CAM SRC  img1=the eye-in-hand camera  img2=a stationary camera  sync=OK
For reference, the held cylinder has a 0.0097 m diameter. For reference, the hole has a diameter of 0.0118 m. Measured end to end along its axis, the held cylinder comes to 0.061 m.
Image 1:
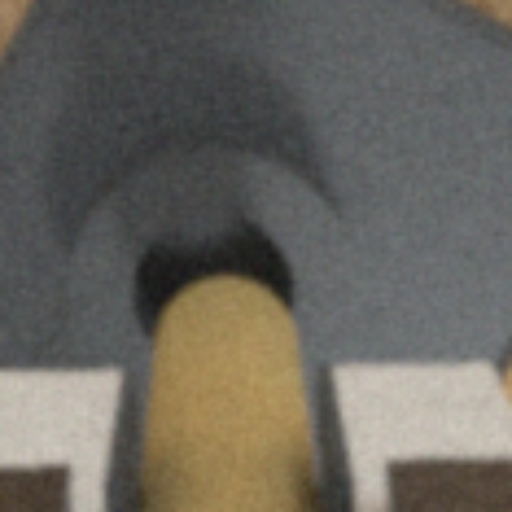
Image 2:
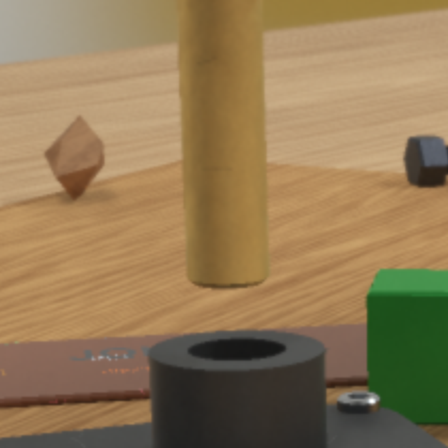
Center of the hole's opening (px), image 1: [213, 293]
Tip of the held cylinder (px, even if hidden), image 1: [226, 345]
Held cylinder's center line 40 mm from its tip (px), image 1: [229, 507]
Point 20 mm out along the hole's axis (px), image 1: [213, 354]
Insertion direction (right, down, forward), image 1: [0.01, -0.11, 0.99]
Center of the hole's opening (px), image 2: [237, 349]
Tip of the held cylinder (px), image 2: [228, 281]
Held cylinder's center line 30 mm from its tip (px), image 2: [219, 24]
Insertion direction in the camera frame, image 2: [-0.01, 0.97, 0.26]
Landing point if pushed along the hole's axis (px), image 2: [230, 353]
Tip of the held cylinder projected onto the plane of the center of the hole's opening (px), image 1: [225, 319]
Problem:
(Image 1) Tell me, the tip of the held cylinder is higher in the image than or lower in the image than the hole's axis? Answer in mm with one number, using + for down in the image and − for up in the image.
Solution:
2
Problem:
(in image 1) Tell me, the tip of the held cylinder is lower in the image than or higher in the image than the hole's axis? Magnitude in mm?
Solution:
Lower, 2 mm
